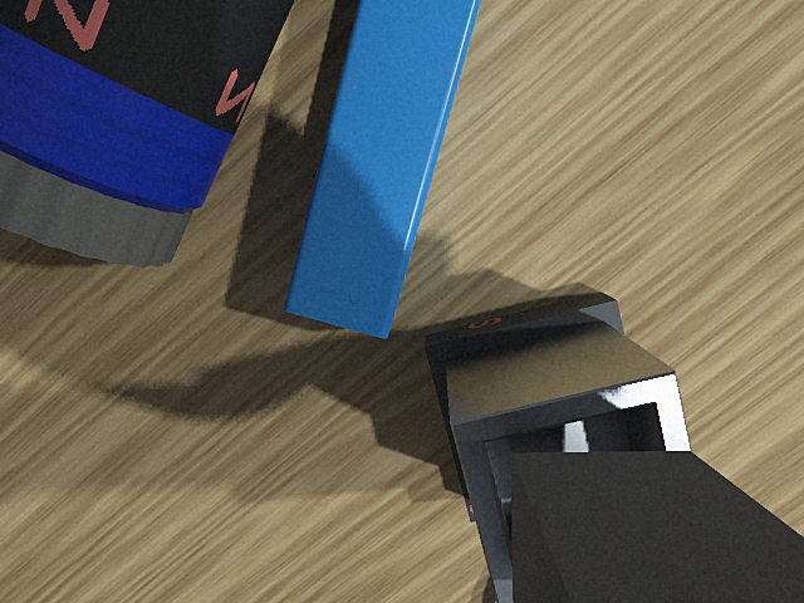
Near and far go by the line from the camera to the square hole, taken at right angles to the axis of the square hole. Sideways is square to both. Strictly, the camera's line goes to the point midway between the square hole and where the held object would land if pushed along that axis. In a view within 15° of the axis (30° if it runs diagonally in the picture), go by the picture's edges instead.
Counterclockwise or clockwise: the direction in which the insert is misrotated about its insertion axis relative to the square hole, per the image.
clockwise
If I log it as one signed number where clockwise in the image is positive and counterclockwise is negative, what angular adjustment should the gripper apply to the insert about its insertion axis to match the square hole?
-13°
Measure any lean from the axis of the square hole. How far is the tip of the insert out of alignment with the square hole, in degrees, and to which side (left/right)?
2 degrees, left
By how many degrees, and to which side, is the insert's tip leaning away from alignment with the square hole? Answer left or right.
2 degrees, left
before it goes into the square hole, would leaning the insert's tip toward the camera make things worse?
no
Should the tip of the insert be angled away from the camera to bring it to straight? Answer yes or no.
no
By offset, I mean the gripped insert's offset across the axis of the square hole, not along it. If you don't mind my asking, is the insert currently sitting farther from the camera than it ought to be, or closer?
farther
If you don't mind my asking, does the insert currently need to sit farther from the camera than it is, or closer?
closer
